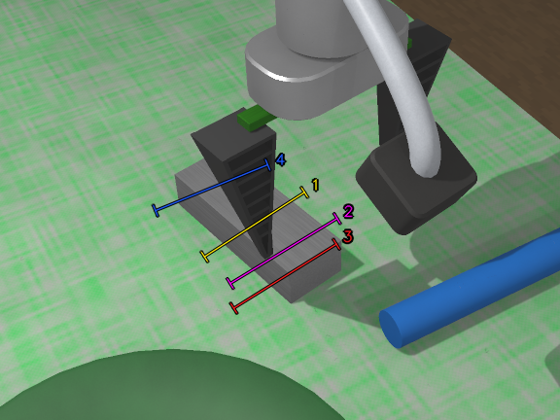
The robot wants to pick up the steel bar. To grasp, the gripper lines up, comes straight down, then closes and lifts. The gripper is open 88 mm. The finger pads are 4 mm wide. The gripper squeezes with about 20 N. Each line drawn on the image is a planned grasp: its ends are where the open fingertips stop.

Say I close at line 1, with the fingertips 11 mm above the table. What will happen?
It's held firmly, and lifts cleanly.
